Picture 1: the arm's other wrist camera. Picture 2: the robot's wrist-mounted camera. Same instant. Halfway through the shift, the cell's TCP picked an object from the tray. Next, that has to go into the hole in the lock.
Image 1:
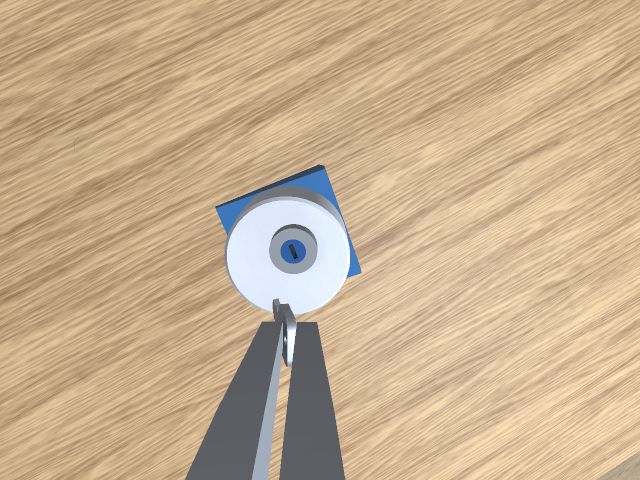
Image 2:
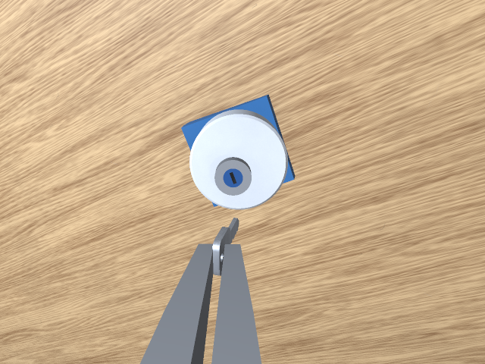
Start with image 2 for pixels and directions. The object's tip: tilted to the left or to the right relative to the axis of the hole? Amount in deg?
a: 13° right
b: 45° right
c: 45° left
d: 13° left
a

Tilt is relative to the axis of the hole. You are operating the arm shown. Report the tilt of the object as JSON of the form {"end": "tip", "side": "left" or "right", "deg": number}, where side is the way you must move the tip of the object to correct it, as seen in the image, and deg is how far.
{"end": "tip", "side": "left", "deg": 13}

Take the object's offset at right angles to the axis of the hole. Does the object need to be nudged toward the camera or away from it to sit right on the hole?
Toward it

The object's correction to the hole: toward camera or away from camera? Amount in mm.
Toward camera, 2 mm.

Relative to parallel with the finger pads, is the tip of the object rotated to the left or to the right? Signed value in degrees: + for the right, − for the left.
14

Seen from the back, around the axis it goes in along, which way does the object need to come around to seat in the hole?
Counterclockwise

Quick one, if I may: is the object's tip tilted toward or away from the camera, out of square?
Toward

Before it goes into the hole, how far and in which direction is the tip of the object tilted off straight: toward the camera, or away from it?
5° toward the camera

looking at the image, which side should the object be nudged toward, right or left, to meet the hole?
left

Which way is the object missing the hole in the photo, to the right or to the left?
It's missing it to the right.
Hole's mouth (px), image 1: (293, 251)
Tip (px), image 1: (275, 305)
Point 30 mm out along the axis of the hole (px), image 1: (290, 271)
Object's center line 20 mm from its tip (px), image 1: (283, 324)
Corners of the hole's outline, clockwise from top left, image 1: (288, 245), (292, 243), (298, 258), (293, 259)
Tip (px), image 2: (237, 222)
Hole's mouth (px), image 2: (233, 178)
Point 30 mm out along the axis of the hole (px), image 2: (232, 191)
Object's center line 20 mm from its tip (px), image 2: (226, 241)
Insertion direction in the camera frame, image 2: [0.00, -0.32, 0.95]
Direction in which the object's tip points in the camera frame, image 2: [0.24, -0.37, 0.90]
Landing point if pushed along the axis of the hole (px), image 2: (238, 181)
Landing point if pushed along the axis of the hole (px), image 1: (286, 247)

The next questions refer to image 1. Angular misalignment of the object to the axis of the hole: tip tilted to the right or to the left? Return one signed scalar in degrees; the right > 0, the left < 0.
-13
